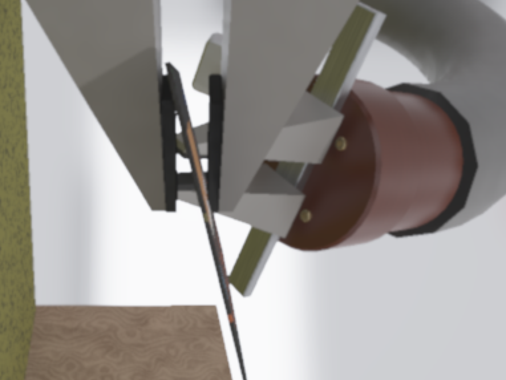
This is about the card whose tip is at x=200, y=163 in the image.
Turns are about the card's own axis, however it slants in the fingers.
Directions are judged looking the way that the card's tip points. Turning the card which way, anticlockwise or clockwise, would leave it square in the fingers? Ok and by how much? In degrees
14 degrees clockwise
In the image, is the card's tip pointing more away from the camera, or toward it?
Away
